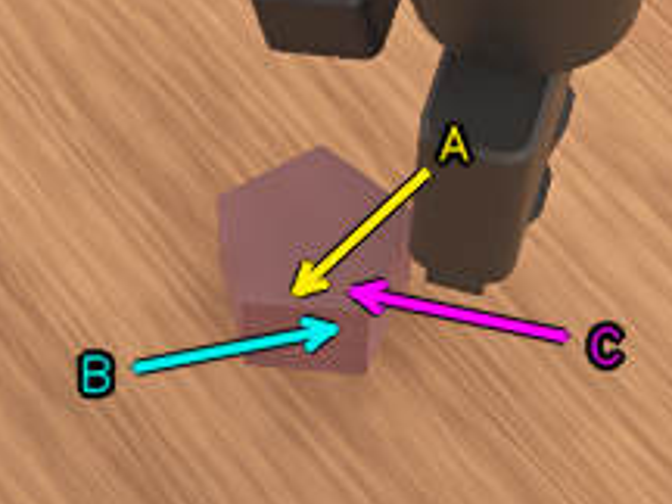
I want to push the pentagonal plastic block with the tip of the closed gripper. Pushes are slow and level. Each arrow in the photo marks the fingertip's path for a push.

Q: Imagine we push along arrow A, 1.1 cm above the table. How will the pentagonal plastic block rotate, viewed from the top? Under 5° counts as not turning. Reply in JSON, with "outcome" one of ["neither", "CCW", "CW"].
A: {"outcome": "neither"}
